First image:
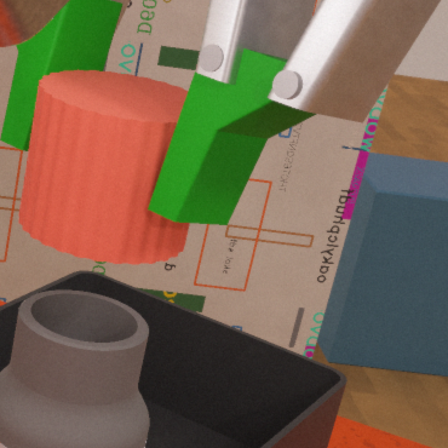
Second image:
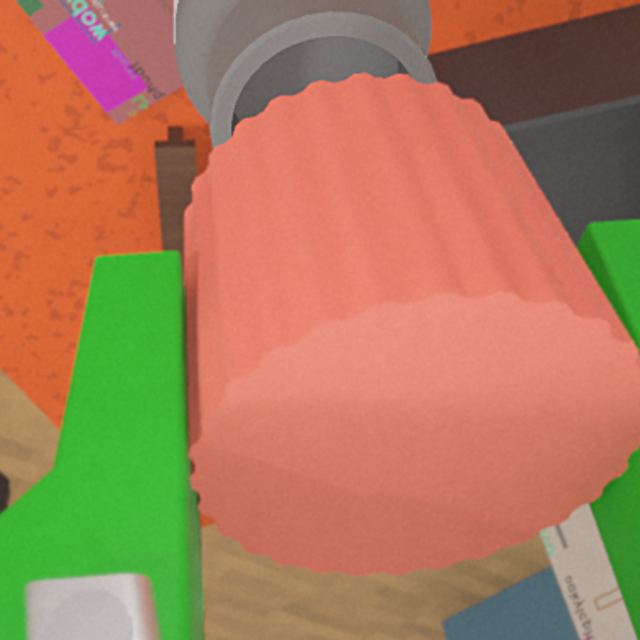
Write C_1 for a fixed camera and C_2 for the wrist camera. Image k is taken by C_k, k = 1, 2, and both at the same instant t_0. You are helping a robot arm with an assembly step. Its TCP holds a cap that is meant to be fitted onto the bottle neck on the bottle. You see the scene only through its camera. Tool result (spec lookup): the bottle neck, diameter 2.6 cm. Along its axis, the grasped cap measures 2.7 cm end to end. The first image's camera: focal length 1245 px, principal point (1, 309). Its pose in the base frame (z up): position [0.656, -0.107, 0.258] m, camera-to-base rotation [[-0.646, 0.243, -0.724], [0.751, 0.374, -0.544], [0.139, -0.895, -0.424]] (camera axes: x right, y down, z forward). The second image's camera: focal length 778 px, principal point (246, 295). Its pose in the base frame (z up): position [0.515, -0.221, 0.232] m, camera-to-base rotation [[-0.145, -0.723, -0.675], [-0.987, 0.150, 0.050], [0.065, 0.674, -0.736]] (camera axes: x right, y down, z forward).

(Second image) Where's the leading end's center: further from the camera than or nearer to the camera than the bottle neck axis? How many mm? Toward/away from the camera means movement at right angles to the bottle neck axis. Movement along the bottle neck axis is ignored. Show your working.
The second image: leading end at (352, 229), bottle neck at (325, 127)
The first image: leading end at (101, 229), bottle neck at (84, 317)
Let g be the gap along the axis, d the offset away from the second image's camera, and s the offset to the right in the second image
s ≈ -0.1 mm
In the second image it looks 10.0 mm out along the axis: 0.53 g + 0.85 d = 10.0
In the first image it looks 17.0 mm out along the axis: 0.91 g + 0.38 d + 0.17 s = 17.0
Solving: g = 18.6 mm, d = 0.1 mm
Answer: 0.1 mm further
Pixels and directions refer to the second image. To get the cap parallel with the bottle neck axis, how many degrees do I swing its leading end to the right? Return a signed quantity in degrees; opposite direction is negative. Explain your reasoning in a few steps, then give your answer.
Leading end at (352, 229)
20 mm back along its center line: (397, 390)
If it were straight, that would be at (396, 390)
The difference has a component of 1.2 px to the right
At about 13.27 px/mm, that's 1.2 / 13.27 = 0.1 mm
Its tail end leans asin(0.1 / 20) = 0° that way
Answer: 0
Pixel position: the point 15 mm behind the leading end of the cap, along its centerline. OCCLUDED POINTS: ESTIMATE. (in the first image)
(115, 155)
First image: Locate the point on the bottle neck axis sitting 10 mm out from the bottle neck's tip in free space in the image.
(93, 271)
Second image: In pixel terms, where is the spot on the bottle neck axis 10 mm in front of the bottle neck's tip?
(339, 176)
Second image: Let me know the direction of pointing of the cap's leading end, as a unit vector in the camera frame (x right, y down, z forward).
[-0.07, -0.67, 0.74]
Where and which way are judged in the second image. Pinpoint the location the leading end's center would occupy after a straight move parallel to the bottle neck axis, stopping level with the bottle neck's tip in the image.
(325, 128)
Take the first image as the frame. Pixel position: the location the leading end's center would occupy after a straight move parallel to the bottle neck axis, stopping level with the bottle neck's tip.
(85, 317)
